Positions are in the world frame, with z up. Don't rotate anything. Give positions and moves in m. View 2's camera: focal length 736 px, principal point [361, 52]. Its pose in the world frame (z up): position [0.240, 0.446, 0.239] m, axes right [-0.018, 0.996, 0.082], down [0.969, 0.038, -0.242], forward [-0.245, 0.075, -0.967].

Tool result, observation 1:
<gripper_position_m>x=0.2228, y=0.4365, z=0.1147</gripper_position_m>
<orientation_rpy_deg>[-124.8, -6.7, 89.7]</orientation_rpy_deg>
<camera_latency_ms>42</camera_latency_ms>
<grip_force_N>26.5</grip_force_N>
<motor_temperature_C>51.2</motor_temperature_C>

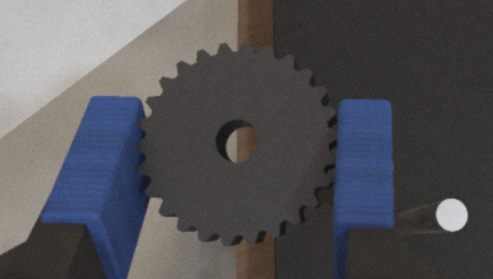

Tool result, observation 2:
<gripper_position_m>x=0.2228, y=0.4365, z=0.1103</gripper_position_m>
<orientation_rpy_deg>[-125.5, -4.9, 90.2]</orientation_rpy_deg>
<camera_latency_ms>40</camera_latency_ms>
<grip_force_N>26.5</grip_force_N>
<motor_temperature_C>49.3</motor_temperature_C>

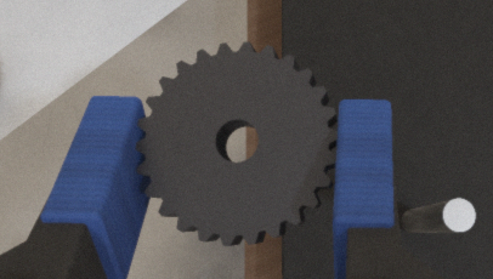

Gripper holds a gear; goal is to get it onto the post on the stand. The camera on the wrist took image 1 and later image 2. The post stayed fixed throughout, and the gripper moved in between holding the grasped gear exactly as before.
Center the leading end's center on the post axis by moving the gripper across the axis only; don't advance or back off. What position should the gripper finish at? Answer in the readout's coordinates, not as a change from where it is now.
x=0.2336, y=0.4754, z=0.1103
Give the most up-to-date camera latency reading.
40 ms
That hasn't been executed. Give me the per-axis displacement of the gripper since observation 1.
x=0.0000, y=0.0000, z=-0.0044
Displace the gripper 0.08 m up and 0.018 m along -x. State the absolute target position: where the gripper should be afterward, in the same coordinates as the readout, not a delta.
x=0.2048, y=0.4365, z=0.1903
